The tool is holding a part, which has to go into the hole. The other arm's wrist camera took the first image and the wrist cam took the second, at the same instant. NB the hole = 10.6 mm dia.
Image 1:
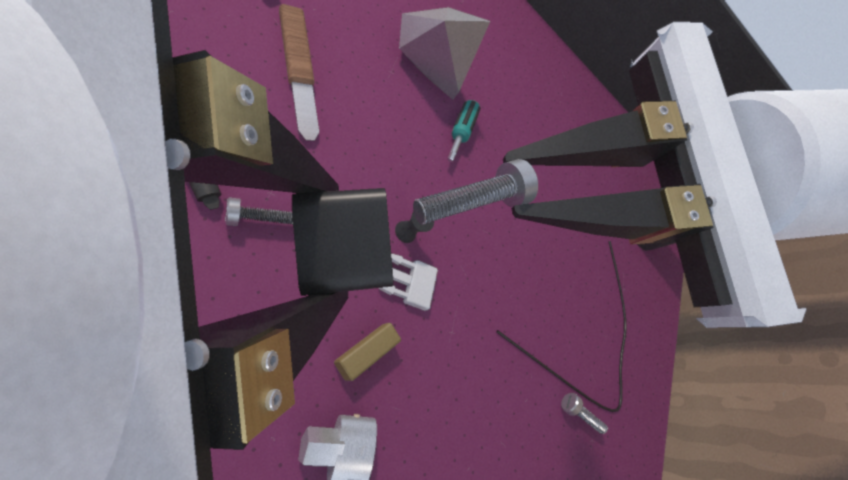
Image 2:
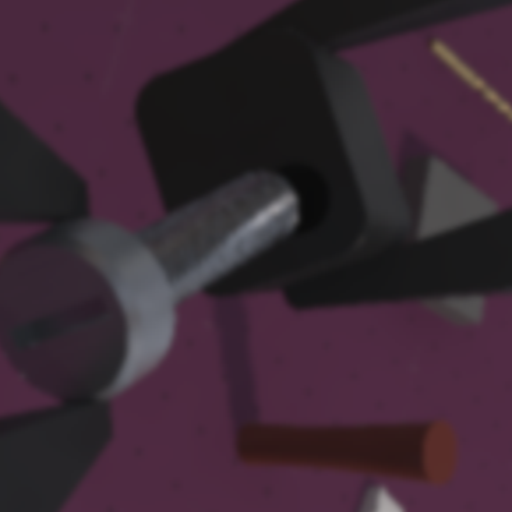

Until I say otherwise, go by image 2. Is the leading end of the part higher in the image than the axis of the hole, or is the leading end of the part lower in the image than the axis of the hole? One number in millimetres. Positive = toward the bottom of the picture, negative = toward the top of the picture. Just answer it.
1.4
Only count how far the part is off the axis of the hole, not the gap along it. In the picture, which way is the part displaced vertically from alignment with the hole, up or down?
Down
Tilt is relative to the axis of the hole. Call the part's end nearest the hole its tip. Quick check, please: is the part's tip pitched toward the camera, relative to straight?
Yes
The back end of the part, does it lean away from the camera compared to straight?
Yes
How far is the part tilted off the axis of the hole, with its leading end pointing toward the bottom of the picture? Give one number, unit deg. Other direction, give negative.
-17
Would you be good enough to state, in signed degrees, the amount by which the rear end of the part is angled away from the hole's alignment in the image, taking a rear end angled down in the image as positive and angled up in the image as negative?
+17°
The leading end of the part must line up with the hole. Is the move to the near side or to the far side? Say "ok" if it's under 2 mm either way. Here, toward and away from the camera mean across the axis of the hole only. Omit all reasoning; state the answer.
ok
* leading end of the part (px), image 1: [418, 212]
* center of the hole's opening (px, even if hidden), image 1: [386, 217]
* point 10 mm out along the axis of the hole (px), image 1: [413, 215]
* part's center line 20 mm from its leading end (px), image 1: [463, 198]
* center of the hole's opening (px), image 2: [295, 199]
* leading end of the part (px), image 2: [266, 205]
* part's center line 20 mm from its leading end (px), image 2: [196, 245]
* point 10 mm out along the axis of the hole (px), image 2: [275, 196]
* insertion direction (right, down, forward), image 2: [0.23, -0.03, 0.97]
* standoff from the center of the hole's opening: 12.0 mm
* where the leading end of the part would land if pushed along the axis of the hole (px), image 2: [291, 208]
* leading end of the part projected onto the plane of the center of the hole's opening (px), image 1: [386, 214]
